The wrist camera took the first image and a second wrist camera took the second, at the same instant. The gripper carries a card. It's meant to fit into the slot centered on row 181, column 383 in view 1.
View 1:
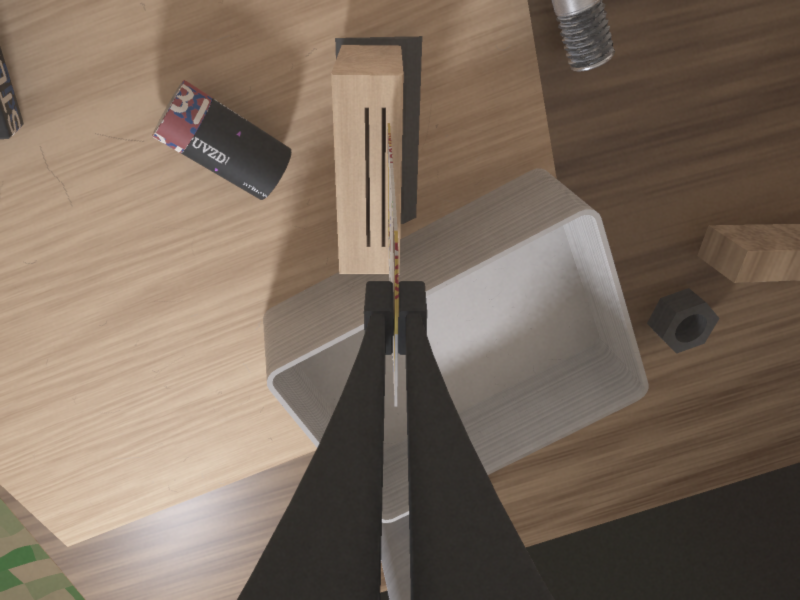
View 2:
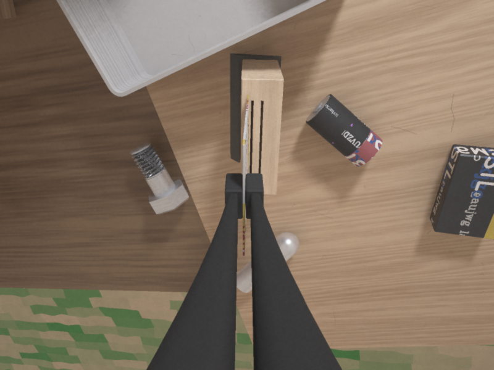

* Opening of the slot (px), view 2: (251, 142)
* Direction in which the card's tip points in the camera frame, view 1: [-0.03, -0.58, 0.82]
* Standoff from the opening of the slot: 1.6 mm
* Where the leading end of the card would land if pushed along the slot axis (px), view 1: (389, 191)
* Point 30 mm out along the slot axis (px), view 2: (251, 163)
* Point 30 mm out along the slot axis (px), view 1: (382, 213)
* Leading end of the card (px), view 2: (248, 137)
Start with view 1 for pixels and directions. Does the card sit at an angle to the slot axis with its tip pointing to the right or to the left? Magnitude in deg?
1 degree left
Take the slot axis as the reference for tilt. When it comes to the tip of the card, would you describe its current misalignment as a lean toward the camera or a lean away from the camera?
Toward
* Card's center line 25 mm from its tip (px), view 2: (247, 152)
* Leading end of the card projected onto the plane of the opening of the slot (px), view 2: (248, 136)
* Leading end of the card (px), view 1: (389, 193)
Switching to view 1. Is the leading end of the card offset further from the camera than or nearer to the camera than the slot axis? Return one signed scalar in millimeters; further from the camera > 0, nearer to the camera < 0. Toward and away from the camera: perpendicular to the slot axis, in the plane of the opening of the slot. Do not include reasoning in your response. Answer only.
4.1
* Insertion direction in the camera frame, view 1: [-0.01, -0.53, 0.85]
